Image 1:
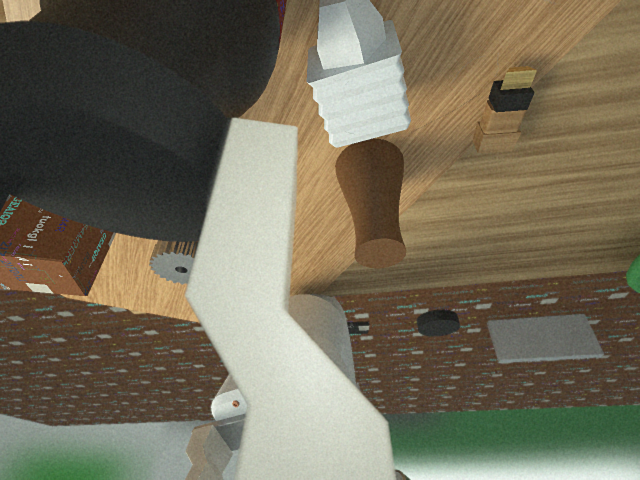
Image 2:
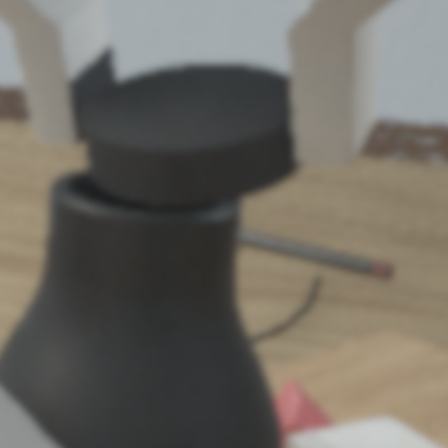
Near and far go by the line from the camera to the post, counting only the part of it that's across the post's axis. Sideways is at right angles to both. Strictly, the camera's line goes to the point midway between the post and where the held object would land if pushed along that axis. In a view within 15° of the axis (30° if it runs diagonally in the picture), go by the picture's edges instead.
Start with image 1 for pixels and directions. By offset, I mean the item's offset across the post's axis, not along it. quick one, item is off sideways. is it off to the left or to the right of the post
to the right
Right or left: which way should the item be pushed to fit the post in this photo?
It should be pushed to the left.
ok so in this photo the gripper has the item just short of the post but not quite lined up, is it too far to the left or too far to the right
too far to the right
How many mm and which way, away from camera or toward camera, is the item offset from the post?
9.6 mm toward the camera.
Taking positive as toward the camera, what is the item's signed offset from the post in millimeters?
+9.6 mm
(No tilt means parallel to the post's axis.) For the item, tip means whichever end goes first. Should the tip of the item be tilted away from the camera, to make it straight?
Yes
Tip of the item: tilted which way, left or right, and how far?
6° to the left
